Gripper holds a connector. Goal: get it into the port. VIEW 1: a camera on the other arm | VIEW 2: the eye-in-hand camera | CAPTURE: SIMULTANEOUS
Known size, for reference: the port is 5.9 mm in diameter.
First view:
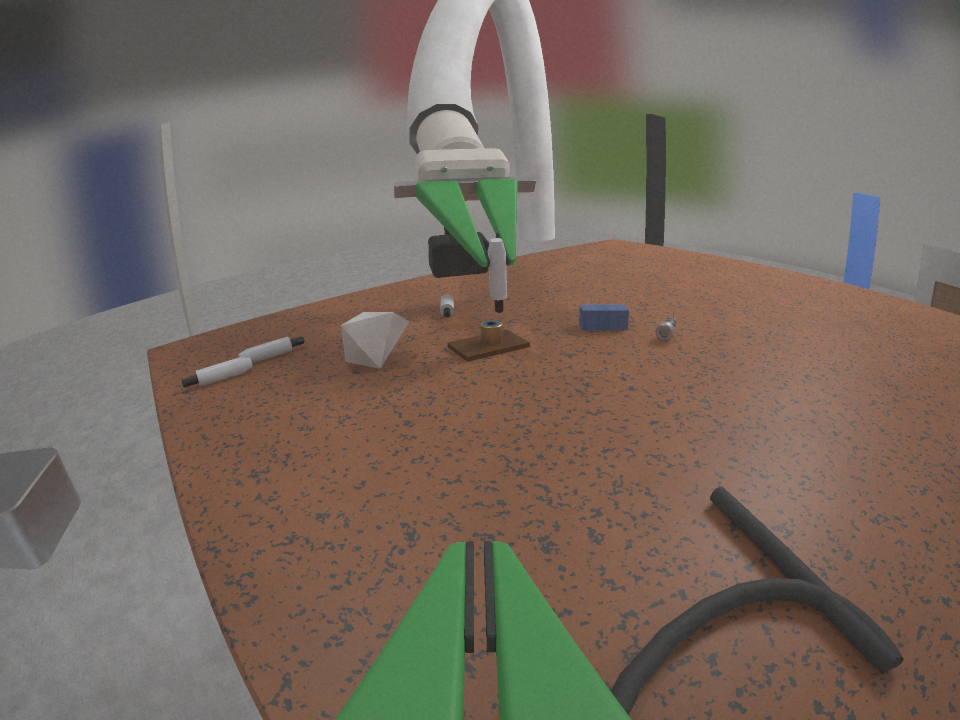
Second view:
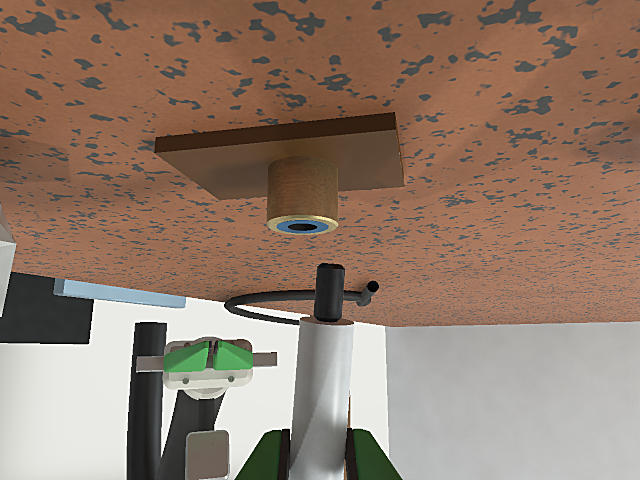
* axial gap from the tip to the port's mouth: 7 mm
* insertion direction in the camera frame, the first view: [0.04, 0.92, 0.39]
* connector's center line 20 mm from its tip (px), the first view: x=498, y=283
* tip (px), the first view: x=499, y=311
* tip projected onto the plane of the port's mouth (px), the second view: x=331, y=227
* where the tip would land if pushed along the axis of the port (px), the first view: x=499, y=322
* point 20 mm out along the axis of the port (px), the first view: x=490, y=293

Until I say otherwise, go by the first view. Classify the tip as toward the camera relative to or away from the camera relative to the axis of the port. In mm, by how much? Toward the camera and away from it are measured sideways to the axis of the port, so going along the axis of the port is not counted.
away, 2 mm

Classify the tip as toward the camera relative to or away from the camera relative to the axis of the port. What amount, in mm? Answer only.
away, 2 mm

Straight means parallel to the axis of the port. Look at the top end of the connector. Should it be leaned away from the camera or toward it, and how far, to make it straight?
Away from the camera, 12.9 degrees

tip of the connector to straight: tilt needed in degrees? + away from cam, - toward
-12.9°
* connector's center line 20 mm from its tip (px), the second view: x=323, y=367
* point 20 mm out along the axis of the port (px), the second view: x=301, y=330
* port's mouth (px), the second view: x=302, y=227

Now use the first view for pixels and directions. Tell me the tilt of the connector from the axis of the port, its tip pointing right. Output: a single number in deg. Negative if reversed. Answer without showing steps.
0.8

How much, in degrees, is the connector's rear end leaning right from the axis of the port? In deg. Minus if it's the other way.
-0.8
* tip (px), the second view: x=331, y=263
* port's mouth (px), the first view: x=491, y=323

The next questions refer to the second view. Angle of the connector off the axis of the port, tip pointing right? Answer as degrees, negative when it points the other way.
4.2

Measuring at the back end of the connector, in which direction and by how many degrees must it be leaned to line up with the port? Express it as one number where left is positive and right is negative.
-4.2°
